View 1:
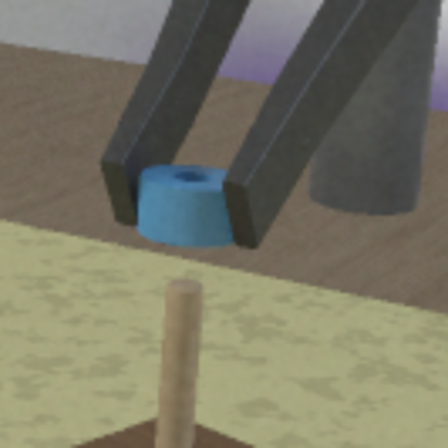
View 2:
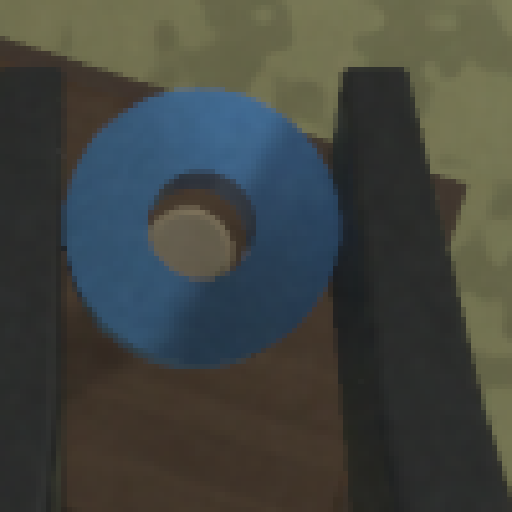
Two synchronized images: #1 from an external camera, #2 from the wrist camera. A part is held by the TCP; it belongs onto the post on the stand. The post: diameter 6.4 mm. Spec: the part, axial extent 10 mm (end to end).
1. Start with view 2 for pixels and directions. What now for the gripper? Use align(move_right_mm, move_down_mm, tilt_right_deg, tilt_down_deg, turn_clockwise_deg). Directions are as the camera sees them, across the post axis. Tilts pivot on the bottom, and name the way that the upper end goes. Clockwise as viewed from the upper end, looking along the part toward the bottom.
align(0.0, 0.0, 0, 0, 0)
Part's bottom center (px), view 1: (189, 233)
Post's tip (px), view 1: (185, 283)
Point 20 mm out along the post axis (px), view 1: (194, 167)
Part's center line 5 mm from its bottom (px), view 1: (191, 204)
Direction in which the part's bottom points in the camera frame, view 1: [-0.06, 0.97, 0.24]
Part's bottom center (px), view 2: (194, 239)
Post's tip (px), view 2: (188, 251)
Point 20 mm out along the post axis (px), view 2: (202, 221)
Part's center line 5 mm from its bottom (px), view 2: (198, 232)
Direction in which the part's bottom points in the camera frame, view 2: [0.00, 0.13, 0.99]
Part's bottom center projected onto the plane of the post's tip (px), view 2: (188, 251)
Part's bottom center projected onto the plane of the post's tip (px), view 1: (185, 283)
